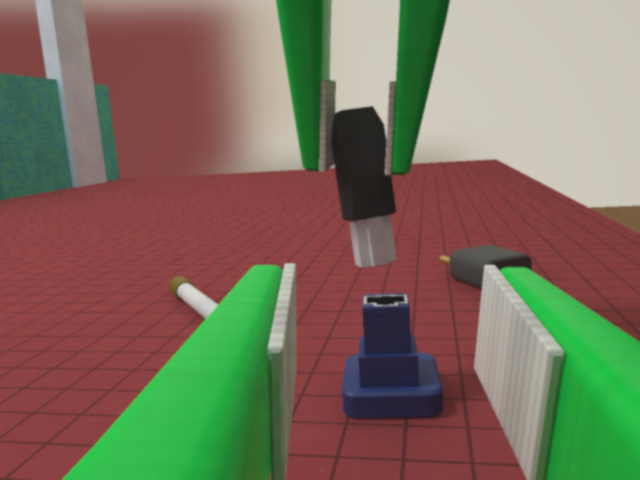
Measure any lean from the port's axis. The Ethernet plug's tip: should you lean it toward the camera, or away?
away
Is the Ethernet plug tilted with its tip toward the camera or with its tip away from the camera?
It's tilted 4° with its tip toward the camera.
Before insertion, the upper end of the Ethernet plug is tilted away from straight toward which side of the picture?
Left
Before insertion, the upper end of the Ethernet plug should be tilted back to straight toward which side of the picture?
Right
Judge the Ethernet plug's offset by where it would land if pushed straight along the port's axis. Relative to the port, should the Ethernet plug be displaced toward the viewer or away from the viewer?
Away from the viewer
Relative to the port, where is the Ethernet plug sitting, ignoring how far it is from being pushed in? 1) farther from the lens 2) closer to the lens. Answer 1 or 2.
2
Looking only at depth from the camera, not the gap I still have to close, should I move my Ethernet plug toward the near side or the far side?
Toward the far side.
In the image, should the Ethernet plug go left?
No
